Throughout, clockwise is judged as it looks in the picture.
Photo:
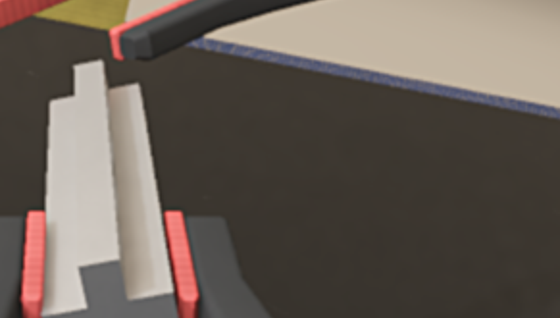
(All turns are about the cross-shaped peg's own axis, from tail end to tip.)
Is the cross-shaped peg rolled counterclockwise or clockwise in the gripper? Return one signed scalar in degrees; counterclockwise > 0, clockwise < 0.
12

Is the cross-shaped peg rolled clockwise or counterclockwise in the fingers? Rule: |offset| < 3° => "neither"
counterclockwise
